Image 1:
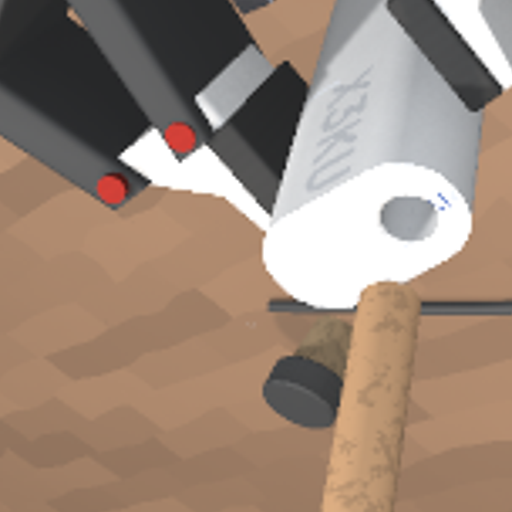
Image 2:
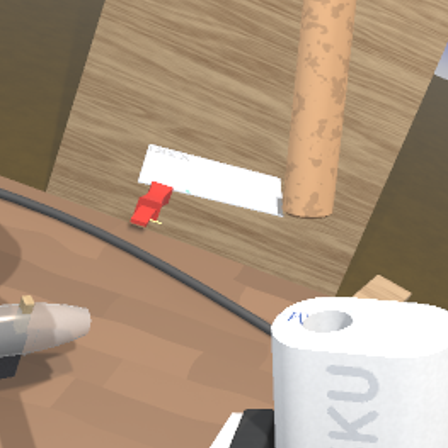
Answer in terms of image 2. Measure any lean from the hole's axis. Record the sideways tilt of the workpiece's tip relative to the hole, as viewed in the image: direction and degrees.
Left, 7°
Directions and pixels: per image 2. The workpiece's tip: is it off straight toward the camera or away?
Toward, by 4°.
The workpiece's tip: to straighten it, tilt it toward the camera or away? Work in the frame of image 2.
Away, by 4°.
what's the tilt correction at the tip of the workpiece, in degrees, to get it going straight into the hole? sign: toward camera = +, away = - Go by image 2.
-4°
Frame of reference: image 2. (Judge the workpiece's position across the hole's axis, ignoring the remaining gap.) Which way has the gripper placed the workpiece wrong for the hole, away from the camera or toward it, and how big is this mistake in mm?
Toward the camera, 2 mm.
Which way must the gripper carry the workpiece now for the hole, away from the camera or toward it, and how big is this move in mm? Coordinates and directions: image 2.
Away from the camera, 2 mm.
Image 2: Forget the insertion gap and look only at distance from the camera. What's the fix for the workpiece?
Move it away from the camera.
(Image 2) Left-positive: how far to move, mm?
-3 mm
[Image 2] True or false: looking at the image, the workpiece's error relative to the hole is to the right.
False
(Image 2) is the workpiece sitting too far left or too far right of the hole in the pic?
too far left
